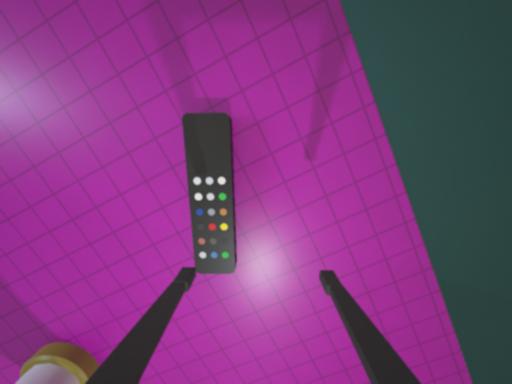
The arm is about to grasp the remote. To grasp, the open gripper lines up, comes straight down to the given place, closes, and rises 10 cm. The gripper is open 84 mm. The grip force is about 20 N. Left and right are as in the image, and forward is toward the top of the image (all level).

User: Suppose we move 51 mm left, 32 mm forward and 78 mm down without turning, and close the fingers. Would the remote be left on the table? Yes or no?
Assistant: No
